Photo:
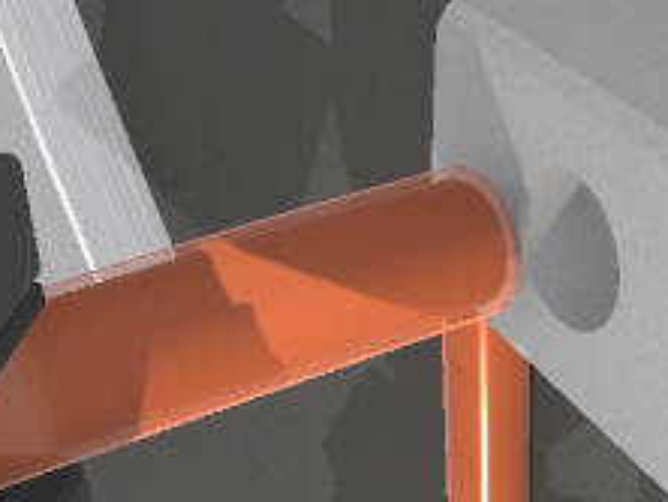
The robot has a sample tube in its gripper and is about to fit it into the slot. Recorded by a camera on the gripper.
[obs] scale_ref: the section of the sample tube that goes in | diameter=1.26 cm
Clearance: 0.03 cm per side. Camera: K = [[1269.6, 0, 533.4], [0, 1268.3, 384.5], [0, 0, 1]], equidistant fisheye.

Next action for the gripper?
Shift the sample tube 2.8 mm toward the bottom of the picture and 8.7 mm nearer to the camera. Then push it straight in.
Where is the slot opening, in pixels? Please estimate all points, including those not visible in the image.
(566, 249)
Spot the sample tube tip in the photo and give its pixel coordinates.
(483, 236)
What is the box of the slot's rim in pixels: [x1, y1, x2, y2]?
[518, 164, 619, 332]
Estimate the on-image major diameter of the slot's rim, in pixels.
173 px
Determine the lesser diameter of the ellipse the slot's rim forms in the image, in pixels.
91 px
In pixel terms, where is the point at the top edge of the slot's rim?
(542, 166)
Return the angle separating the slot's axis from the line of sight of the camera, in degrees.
58 degrees
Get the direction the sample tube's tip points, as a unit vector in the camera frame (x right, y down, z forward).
[0.83, -0.31, 0.47]
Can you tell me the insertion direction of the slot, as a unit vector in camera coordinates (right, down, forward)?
[0.83, -0.30, 0.47]
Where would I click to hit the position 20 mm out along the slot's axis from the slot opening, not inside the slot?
(329, 321)
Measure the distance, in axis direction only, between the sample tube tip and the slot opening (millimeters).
1.9 mm
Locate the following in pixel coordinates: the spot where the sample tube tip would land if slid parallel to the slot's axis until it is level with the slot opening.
(502, 231)
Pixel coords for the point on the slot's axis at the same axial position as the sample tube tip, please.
(546, 255)
